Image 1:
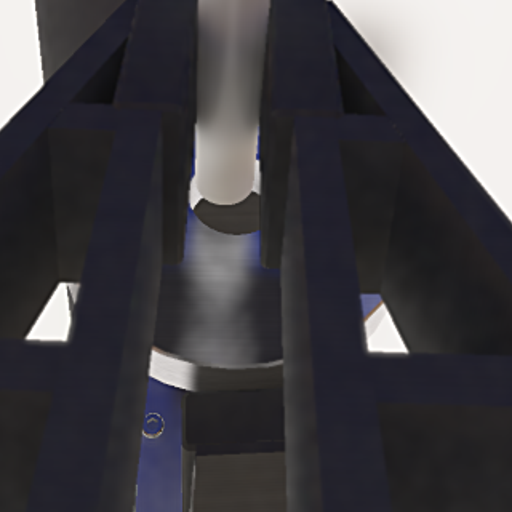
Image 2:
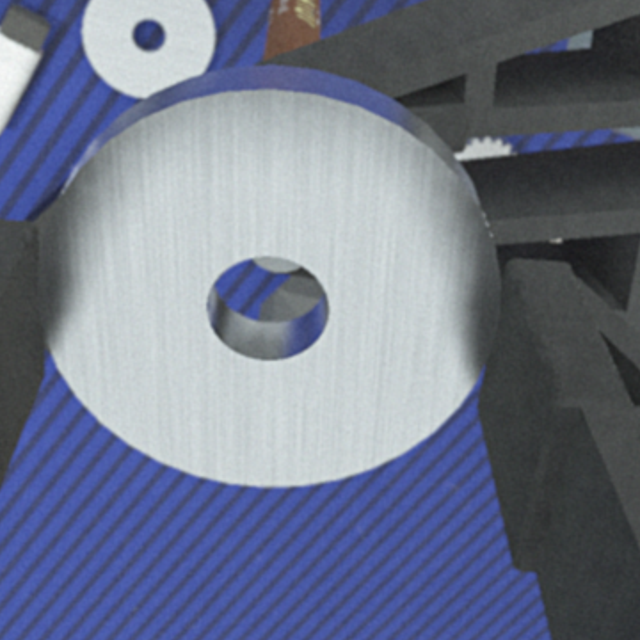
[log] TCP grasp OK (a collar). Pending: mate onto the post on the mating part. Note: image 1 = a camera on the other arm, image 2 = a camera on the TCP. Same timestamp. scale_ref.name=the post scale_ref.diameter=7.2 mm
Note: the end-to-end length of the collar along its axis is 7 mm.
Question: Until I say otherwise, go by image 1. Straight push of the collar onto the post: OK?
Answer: Yes. It's lined up and straight, so slide it straight on.
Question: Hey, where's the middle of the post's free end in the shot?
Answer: (224, 180)
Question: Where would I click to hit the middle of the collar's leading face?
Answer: (236, 193)
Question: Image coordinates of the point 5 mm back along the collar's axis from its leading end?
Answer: (234, 216)
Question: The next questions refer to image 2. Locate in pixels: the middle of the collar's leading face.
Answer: (270, 274)
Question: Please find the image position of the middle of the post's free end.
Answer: (280, 242)
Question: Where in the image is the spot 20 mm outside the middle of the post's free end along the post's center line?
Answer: (273, 350)
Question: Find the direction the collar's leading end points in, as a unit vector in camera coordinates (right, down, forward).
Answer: [0.03, -0.48, 0.88]
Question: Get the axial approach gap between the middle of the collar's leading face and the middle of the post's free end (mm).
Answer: 4
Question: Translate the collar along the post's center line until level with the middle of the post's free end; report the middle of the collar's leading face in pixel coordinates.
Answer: (272, 255)
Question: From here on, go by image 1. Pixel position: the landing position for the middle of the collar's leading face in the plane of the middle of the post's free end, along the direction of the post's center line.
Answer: (237, 174)
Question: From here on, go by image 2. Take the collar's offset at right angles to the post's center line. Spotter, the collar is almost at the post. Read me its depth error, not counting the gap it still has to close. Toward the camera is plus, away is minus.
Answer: -2 mm
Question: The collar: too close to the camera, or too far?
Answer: Too far
